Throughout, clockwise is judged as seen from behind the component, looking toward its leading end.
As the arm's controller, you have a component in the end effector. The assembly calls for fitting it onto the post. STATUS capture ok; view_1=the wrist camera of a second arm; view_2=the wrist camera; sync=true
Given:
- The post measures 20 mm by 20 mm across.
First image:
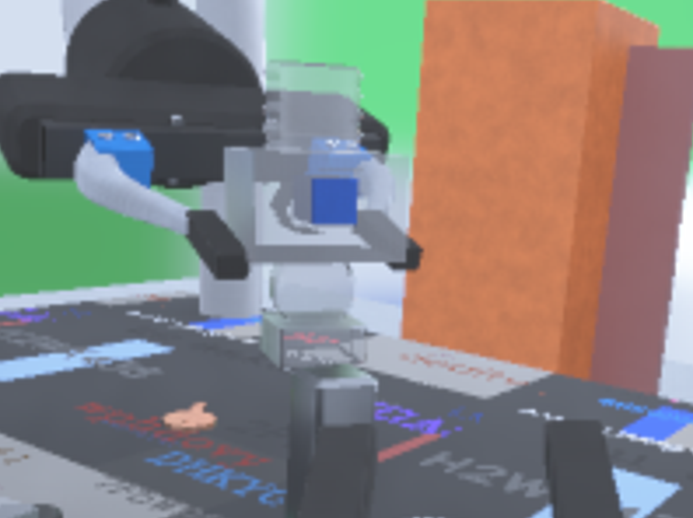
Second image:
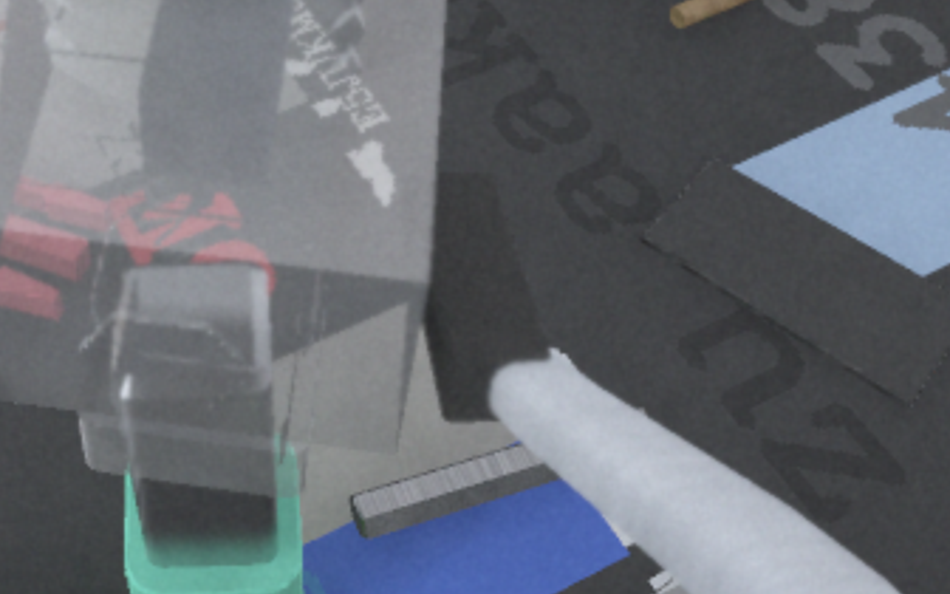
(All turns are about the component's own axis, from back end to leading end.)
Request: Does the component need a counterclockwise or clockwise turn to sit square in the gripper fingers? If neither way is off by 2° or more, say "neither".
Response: Counterclockwise
